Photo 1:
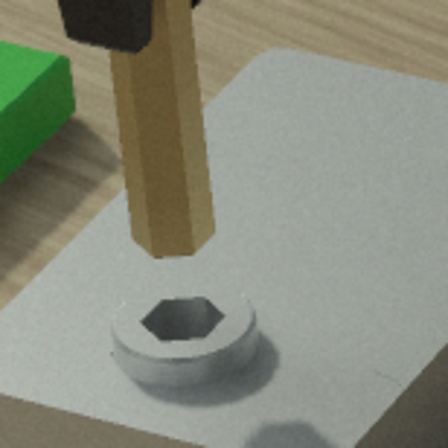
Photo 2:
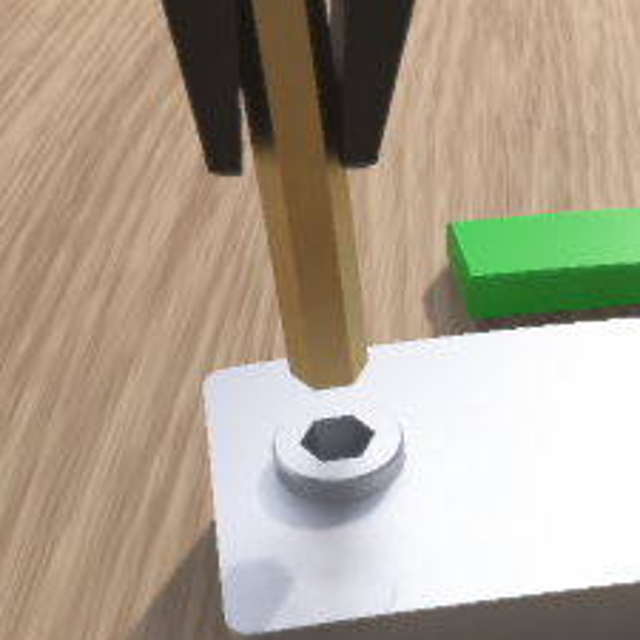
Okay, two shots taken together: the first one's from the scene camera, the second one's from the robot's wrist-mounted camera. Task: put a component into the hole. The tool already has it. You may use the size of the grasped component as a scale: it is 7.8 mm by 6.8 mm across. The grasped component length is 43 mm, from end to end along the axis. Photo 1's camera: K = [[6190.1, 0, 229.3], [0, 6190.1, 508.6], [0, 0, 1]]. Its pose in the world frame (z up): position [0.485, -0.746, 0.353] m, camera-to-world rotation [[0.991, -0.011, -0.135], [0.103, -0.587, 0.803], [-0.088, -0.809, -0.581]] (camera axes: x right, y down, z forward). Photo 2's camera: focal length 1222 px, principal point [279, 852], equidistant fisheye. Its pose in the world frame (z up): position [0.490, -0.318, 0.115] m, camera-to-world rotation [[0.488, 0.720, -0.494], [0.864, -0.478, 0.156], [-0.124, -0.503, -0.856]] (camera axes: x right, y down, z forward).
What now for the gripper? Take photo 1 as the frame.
It's lined up and straight, so guide it straight in.
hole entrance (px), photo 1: [182, 319]
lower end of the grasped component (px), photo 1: [174, 239]
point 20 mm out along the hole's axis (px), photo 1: [162, 137]
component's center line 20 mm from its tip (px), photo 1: [152, 55]
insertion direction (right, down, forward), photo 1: [0.09, 0.81, 0.58]
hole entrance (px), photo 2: [337, 437]
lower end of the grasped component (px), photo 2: [329, 371]
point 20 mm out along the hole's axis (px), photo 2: [317, 277]
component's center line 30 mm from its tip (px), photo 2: [290, 97]
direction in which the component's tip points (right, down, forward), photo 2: [0.13, 0.50, 0.85]
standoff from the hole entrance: 9 mm
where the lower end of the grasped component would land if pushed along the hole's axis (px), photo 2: [337, 438]
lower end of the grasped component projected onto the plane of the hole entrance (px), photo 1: [183, 318]
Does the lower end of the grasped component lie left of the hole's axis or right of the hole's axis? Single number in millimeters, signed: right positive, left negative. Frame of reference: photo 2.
0
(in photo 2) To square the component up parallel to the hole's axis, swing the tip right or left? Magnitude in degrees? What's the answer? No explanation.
0°
